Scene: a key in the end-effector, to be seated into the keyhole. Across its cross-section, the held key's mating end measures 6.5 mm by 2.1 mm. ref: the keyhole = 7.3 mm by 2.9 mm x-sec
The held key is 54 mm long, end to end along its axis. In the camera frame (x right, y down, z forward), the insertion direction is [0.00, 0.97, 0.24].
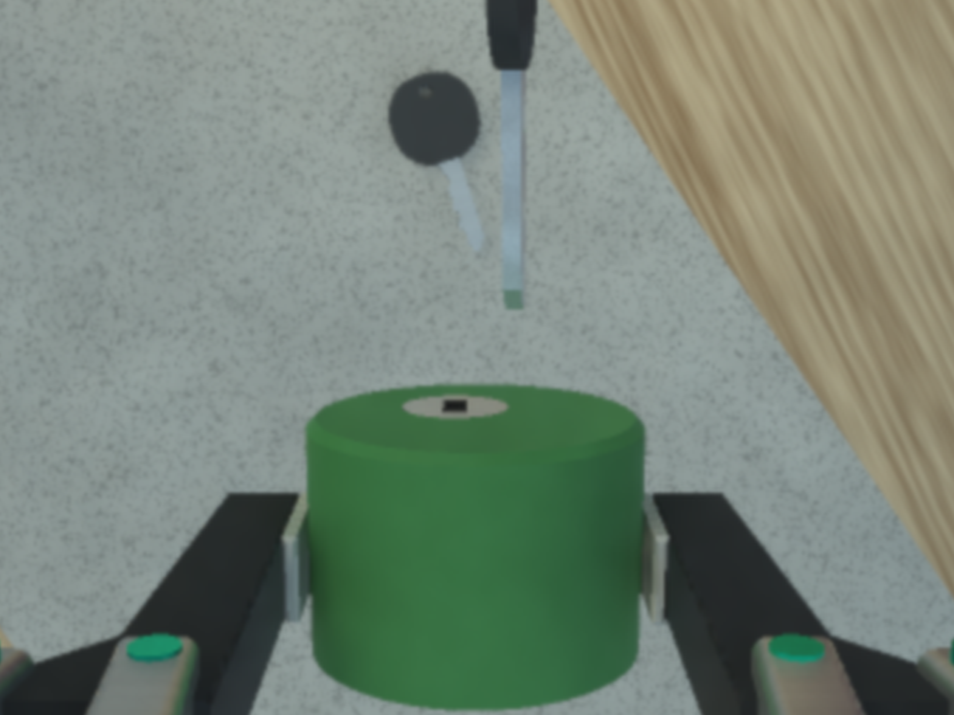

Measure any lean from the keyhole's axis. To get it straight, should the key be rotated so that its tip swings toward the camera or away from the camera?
Toward the camera

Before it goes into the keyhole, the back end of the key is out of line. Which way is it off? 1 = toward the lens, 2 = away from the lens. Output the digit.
1

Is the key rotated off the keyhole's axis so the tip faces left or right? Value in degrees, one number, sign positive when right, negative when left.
+1

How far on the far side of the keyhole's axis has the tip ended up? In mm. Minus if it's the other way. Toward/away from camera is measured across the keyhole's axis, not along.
0

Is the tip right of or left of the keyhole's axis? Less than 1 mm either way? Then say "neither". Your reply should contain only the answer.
right

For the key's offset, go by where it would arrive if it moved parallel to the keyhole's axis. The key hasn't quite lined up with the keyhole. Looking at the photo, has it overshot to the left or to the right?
It has overshot to the right.
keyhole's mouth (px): (455, 406)
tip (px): (514, 306)
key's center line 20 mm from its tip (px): (514, 134)
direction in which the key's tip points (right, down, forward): [0.02, 0.92, 0.39]
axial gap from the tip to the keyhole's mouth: 12 mm
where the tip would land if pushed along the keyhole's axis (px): (514, 406)
